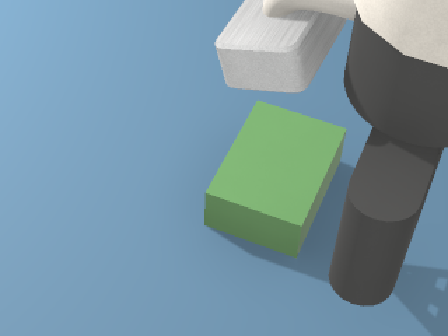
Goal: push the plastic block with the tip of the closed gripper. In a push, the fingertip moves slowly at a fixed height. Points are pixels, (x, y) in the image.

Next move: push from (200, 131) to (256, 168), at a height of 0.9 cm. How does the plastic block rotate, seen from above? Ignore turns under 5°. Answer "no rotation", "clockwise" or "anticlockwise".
no rotation
